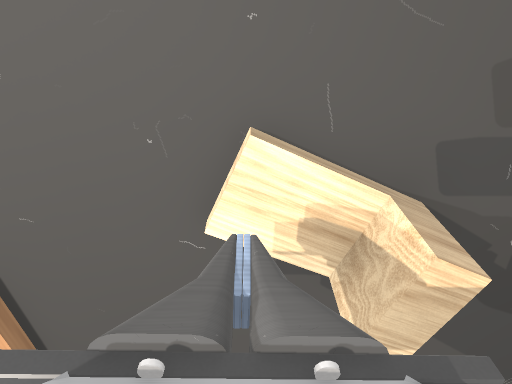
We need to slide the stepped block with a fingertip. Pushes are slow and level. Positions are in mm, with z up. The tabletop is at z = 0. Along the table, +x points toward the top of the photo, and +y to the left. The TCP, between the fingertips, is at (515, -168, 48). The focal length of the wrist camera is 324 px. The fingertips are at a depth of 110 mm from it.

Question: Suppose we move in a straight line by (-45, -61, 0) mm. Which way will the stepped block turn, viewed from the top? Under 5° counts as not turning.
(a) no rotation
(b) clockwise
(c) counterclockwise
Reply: c

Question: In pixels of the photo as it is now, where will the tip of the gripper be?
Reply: (395, 335)

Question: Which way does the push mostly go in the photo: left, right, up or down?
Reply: right
